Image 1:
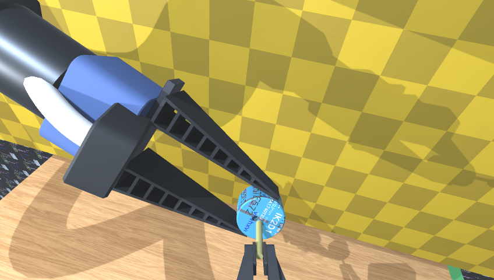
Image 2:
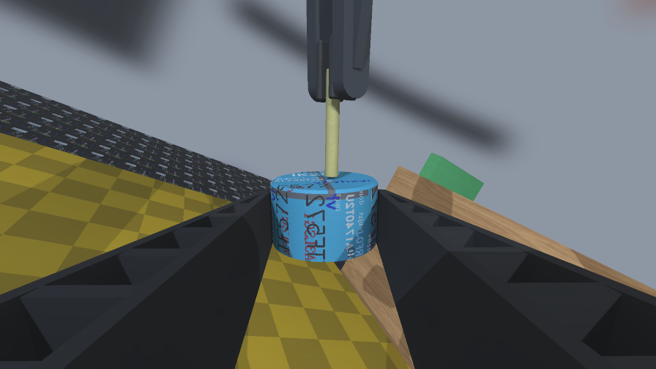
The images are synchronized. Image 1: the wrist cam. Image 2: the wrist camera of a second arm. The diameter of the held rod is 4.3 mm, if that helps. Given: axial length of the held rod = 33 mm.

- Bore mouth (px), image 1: [255, 218]
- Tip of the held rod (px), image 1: [259, 222]
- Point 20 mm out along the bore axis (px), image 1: [256, 237]
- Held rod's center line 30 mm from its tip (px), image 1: [259, 252]
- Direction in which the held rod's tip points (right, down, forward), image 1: [0.04, -0.30, 0.95]
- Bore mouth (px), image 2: [329, 181]
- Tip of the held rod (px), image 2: [331, 175]
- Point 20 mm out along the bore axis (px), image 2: [329, 116]
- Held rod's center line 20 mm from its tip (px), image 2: [332, 113]
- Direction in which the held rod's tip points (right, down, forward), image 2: [-0.02, 0.97, 0.23]
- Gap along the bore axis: 1.1 mm
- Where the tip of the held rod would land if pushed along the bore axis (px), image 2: [331, 178]
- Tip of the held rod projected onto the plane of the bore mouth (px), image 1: [259, 221]
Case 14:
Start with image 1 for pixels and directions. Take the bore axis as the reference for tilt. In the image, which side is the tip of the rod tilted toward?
Right
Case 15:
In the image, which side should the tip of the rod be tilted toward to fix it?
Left
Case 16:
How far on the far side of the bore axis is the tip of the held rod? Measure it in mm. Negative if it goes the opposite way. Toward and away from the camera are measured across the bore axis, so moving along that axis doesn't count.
2.9
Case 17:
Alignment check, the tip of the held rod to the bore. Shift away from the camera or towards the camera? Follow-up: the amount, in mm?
Towards, 2.9 mm
